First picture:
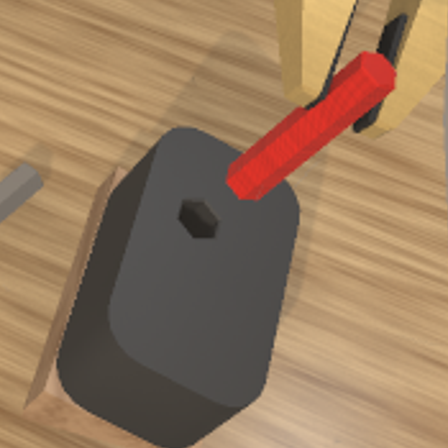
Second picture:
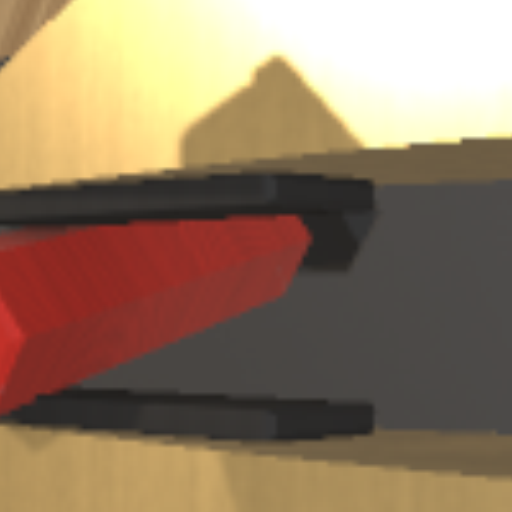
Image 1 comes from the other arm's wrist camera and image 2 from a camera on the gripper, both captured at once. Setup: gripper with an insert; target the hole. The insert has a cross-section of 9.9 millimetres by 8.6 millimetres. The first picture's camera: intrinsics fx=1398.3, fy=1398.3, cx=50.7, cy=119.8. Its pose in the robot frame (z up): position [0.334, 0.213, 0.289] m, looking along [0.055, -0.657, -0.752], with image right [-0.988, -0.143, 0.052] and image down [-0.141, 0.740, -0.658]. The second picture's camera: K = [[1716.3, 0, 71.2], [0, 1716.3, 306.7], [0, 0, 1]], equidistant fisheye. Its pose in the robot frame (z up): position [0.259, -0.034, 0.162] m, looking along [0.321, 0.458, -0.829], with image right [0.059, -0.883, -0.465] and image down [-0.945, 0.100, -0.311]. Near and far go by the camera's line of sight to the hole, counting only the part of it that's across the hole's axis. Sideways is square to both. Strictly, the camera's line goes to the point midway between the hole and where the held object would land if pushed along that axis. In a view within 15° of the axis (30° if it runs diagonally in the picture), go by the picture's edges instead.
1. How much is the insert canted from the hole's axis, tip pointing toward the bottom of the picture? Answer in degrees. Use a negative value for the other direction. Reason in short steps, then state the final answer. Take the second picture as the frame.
Tip at (252, 238)
30 mm back along its center line: (79, 294)
If it were straight, that would be at (54, 255)
The difference has a component of 40.3 px toward the bottom of the picture
At about 16.35 px/mm, that's 40.3 / 16.35 = 2.5 mm
Its tail end leans asin(2.5 / 30) = 5° that way, so its tip points toward the top of the picture
Answer: -5

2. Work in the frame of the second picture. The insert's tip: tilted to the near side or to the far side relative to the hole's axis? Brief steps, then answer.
If it were straight, the insert would be seen about 24° from end-on
It's seen about 22° from end-on
Its tail end leans 24 - 22 = 2° to the near side, so its tip points to the far side
Answer: Far side

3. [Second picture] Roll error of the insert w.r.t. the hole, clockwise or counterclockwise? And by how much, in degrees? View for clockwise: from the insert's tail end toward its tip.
2 deg counterclockwise
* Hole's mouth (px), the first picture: (199, 218)
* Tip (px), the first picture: (242, 184)
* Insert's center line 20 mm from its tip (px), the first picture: (297, 138)
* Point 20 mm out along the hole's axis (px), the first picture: (244, 176)
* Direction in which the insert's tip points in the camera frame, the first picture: [-0.49, 0.52, 0.70]
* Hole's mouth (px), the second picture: (315, 214)
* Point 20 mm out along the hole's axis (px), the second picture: (216, 220)
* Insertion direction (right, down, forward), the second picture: [0.50, -0.07, 0.86]
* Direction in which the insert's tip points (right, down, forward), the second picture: [0.45, -0.15, 0.88]
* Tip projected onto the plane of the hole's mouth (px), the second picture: (328, 232)
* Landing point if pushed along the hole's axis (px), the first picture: (206, 217)

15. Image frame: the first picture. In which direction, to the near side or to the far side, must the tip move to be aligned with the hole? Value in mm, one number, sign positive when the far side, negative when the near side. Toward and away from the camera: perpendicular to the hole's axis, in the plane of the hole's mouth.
-1.7

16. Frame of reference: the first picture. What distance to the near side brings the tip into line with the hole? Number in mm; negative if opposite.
1.7
